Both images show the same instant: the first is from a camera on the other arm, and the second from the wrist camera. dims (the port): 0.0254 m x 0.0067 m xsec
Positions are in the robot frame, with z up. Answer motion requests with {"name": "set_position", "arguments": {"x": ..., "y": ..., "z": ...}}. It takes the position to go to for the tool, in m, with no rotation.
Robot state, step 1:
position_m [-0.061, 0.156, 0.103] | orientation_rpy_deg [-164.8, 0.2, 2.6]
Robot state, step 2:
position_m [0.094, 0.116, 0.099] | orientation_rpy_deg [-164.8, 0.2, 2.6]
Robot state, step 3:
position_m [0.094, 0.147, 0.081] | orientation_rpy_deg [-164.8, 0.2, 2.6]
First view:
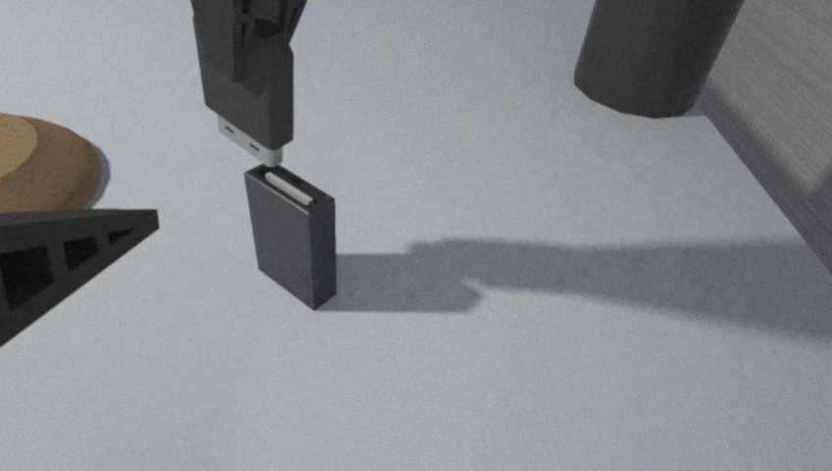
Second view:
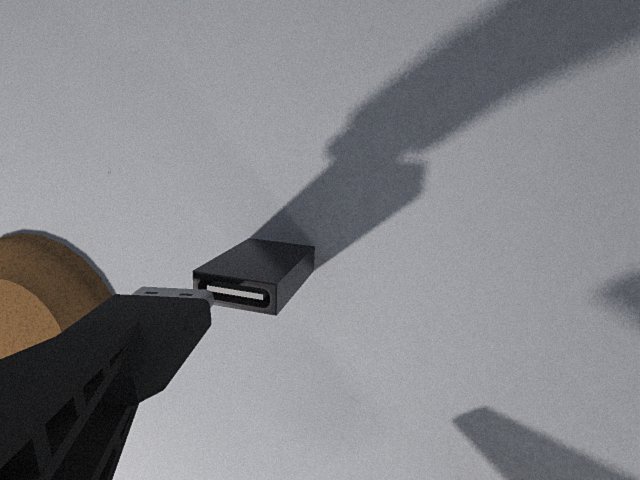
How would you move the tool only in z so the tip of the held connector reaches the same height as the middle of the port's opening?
{"name": "set_position", "arguments": {"x": 0.094, "y": 0.147, "z": 0.074}}

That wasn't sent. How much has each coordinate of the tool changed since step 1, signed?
[0.155, -0.009, -0.022]
